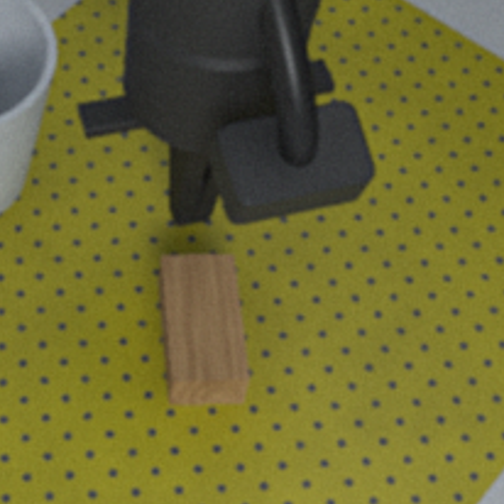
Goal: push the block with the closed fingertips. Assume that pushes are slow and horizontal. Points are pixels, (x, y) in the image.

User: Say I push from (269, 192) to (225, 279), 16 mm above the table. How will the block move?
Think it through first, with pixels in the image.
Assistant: In the image, it goes mostly down.
The center of mass is at (201, 328). Projected to the push's height, it's at (203, 321).
The push's line passes through the center of mass.
Pushing down, through the center of mass, slides it with almost no turn.
Answer: It slides along with almost no turn.
